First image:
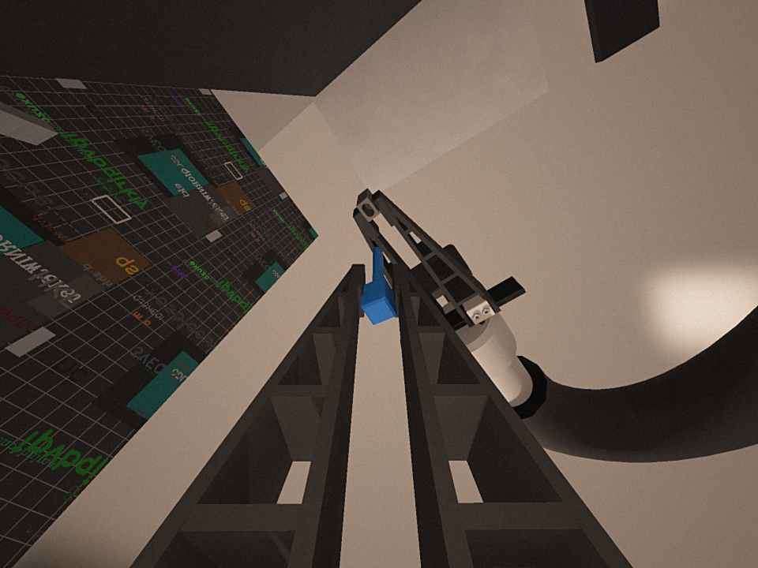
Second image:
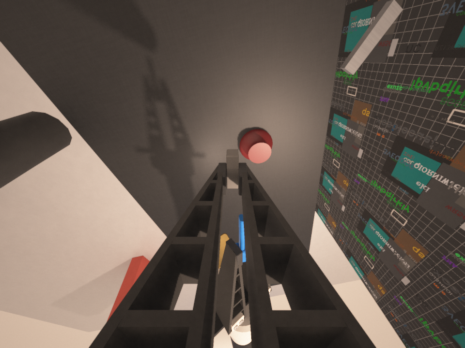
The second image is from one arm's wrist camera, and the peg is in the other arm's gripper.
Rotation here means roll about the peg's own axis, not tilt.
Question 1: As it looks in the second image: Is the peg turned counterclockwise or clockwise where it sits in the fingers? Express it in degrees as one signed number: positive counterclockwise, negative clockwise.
-27
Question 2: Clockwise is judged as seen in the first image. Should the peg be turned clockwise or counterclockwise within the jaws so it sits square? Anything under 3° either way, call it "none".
Clockwise
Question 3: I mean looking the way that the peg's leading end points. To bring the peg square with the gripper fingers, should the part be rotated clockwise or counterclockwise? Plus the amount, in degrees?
27° clockwise
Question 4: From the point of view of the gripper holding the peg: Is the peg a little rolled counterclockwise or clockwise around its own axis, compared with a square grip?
Counterclockwise
